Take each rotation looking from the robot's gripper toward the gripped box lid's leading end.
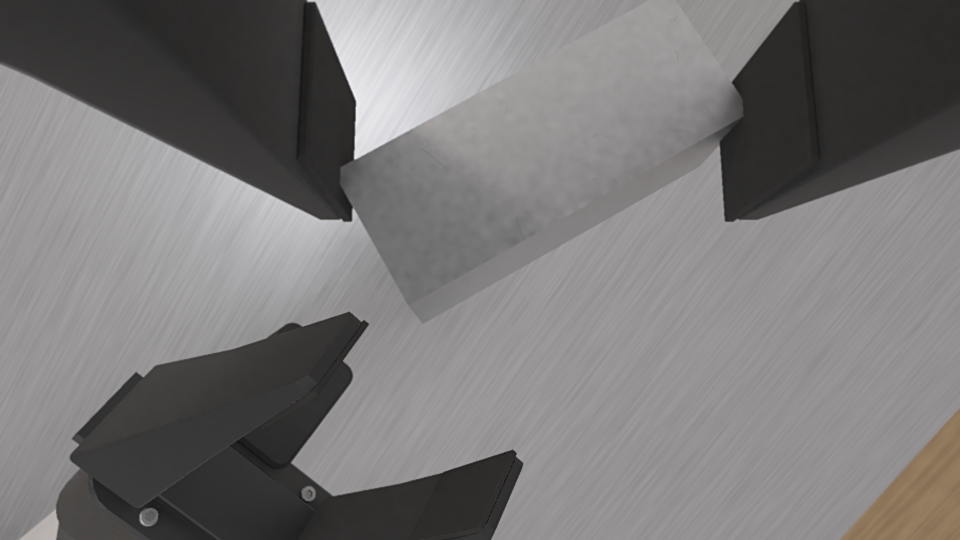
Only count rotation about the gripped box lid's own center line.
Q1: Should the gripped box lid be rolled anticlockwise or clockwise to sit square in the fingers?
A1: clockwise
